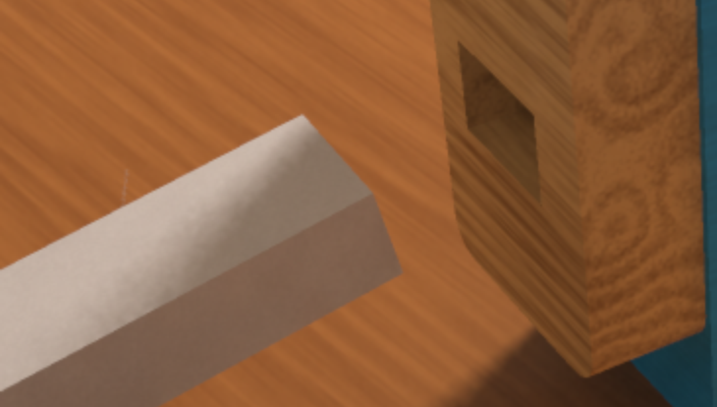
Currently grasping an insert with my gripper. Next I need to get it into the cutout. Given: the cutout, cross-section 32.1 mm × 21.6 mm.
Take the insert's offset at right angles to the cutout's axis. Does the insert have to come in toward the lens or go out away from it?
in
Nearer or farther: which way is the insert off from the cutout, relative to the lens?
Farther
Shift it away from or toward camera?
Toward
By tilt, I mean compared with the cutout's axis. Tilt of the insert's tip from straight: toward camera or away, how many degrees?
Toward, 6°
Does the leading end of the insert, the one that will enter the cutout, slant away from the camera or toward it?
toward
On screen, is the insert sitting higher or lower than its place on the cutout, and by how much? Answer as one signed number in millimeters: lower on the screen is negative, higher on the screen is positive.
-3.7 mm
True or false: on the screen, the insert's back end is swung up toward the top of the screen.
False
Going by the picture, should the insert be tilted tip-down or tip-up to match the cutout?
tip-down
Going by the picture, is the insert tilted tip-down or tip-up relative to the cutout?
tip-up
